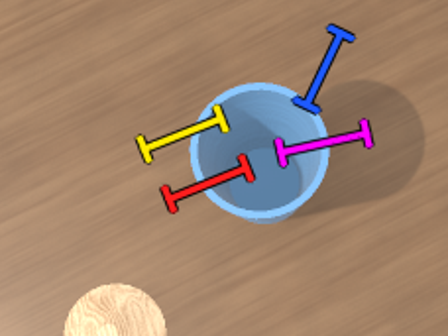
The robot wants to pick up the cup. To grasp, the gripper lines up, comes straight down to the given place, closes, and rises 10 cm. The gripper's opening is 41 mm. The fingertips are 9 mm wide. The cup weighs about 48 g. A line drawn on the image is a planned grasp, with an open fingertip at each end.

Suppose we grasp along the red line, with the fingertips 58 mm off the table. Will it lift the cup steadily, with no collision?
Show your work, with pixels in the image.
Open fingertips: (169, 199) and (246, 168)
Way in: clear.
The fingers overlap it by 25 mm from their tips.
Width at the pads: 6 mm
Once gripped, the pads press on it about 5° from head-on.
Weight: about 48 g
Center of mass: (262, 168), 29 mm horizontally from the middle of where it's gripped
The pads can hold that.
Answer: Yes.
